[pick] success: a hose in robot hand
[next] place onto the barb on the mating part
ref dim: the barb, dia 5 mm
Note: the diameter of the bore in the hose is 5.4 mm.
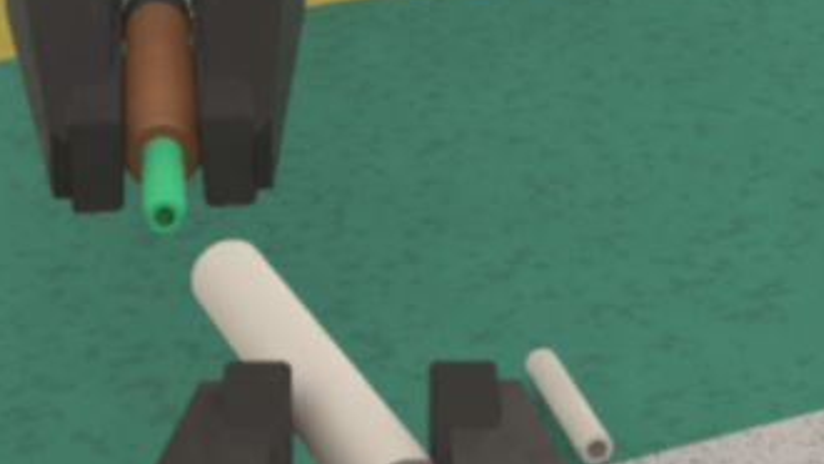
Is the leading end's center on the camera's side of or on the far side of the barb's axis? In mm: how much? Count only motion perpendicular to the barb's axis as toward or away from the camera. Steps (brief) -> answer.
Leading end at (227, 274), barb at (164, 216)
Gap along the axis ≈ 10.7 mm
Pushed straight on, it lands at (222, 233)
Its miss has a component of 21.3 px away from the camera
Scale that way ≈ 7.93 px/mm
Offset = 21.3 / 7.93 = 2.7 mm
Answer: Far side, 2.7 mm

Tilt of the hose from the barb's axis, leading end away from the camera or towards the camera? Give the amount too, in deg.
Towards, 1 degree

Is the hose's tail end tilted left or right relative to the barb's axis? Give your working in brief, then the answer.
Leading end at (227, 274)
30 mm back along its center line: (325, 401)
If it were straight, that would be at (242, 412)
The difference has a component of 84.6 px right
At about 10.51 px/mm, that's 84.6 / 10.51 = 8.0 mm
Its tail end leans asin(8.0 / 30) = 15° that way, so its leading end points left
Answer: Right
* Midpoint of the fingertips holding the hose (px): (360, 413)
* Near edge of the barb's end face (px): (163, 201)
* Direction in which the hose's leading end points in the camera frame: [-0.38, -0.35, 0.85]
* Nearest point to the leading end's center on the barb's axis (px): (166, 256)
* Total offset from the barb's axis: 7.0 mm
